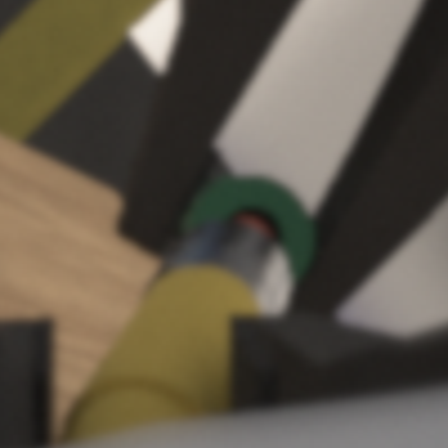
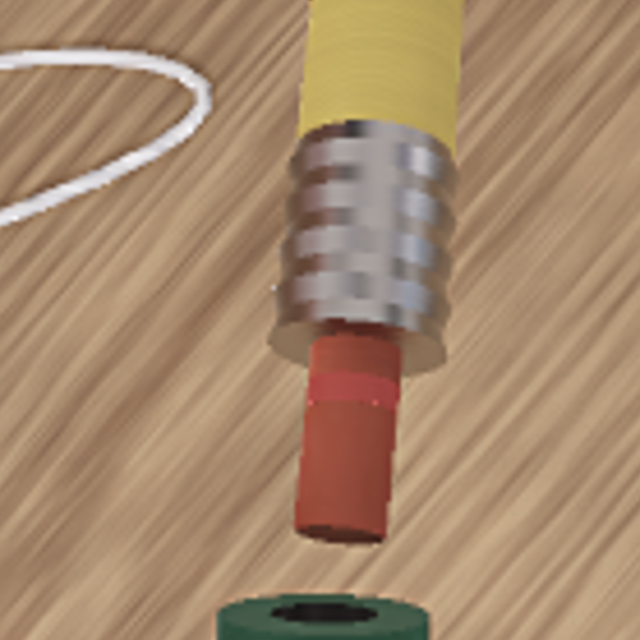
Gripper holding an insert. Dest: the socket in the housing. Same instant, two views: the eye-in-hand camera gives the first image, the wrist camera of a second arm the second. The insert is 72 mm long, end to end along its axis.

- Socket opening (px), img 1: (251, 237)
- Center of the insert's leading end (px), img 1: (243, 245)
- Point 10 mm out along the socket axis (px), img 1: (263, 241)
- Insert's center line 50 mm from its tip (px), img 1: (164, 399)
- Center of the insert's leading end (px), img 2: (339, 535)
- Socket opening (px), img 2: (324, 613)
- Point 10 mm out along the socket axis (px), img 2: (326, 476)
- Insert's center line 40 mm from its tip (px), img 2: (383, 56)
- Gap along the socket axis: 0.55 cm
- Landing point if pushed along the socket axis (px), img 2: (338, 609)
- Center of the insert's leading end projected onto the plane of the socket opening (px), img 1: (237, 243)
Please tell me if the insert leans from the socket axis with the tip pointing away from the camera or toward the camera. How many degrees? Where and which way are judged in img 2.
Toward, 19°
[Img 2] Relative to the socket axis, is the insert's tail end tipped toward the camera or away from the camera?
Away
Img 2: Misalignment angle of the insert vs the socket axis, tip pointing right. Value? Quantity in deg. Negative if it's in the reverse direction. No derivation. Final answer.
-5
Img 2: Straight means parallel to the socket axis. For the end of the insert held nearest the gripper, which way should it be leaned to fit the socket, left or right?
left
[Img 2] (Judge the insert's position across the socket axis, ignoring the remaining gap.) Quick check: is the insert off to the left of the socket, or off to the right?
It's off to the right.
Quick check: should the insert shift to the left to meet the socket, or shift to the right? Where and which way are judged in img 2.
It should shift to the left.
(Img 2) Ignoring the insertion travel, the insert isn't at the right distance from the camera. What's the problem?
It's too far from the camera.
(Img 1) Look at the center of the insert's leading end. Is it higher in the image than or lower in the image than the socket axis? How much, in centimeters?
Lower, 0.07 cm
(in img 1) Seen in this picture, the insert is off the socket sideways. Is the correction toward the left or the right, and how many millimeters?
Toward the right, 1.7 mm
